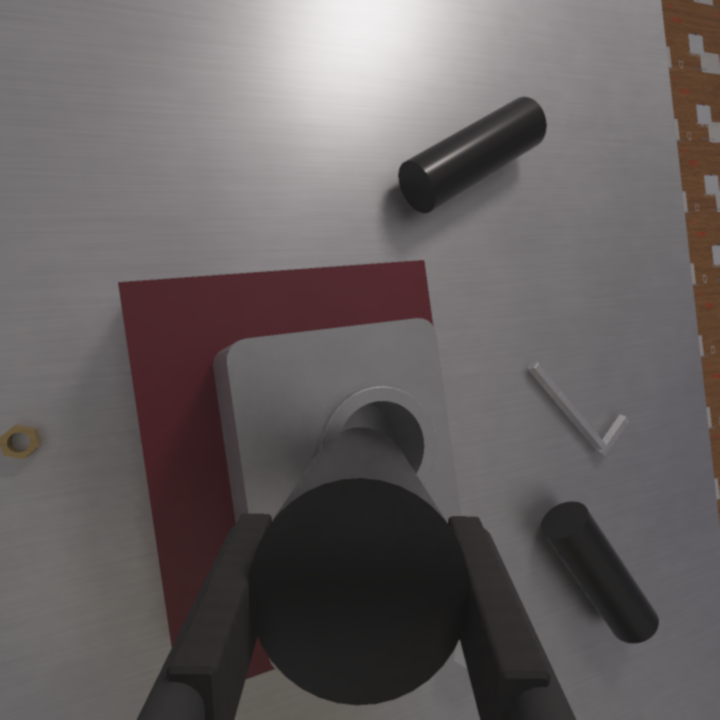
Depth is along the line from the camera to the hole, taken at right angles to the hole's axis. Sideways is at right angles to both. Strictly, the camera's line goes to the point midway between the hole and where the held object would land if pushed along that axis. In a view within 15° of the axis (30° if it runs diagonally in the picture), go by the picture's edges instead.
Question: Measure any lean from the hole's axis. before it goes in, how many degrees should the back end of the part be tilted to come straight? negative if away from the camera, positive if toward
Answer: -20°

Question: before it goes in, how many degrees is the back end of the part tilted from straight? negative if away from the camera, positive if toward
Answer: +20°

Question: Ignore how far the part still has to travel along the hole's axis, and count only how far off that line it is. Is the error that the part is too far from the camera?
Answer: No

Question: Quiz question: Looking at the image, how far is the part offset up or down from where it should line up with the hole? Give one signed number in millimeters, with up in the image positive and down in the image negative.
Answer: -11 mm

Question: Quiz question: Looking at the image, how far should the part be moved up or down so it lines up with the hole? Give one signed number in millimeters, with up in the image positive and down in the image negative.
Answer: +11 mm
